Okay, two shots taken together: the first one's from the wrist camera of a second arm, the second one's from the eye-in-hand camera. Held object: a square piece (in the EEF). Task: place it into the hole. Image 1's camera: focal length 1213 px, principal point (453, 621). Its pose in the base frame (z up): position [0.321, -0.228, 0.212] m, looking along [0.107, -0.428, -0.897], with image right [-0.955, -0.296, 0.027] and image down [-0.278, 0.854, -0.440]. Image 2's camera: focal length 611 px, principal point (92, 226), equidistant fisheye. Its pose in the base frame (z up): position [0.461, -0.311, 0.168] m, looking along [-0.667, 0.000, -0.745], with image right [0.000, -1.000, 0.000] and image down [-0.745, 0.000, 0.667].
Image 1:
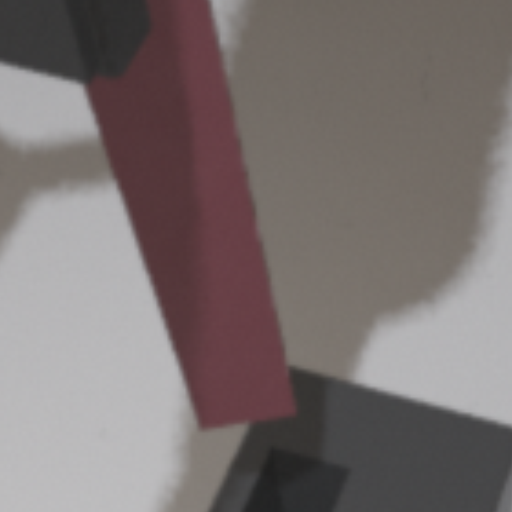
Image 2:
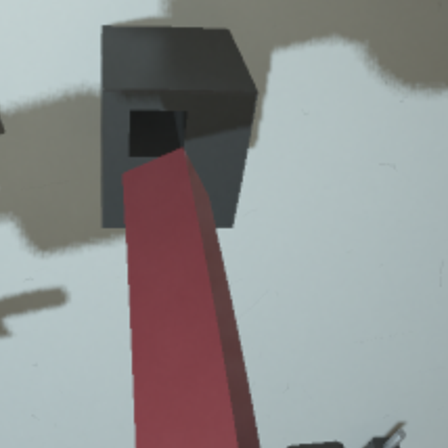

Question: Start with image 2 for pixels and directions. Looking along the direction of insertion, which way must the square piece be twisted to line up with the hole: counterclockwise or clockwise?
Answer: clockwise
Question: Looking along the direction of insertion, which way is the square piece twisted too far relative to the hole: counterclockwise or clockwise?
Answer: counterclockwise
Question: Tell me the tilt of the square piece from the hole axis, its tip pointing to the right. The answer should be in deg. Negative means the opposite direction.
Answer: 0.0
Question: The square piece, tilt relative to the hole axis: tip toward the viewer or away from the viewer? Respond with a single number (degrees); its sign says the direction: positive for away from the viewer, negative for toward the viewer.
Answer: 2.3
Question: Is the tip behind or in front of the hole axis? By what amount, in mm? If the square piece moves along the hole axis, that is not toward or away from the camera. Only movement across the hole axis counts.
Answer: 5.6 mm in front
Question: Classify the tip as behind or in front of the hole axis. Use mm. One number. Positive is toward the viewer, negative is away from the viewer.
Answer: 5.6
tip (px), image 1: (242, 384)
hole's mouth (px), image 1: (296, 491)
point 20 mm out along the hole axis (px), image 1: (284, 422)
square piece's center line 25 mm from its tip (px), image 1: (210, 266)
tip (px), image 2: (166, 184)
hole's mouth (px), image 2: (157, 134)
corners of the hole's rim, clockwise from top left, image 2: (130, 110), (187, 110), (182, 157), (128, 157)
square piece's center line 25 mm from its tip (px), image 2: (177, 263)
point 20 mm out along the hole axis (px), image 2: (164, 181)
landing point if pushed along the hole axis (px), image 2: (155, 116)
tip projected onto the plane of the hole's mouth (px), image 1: (264, 486)
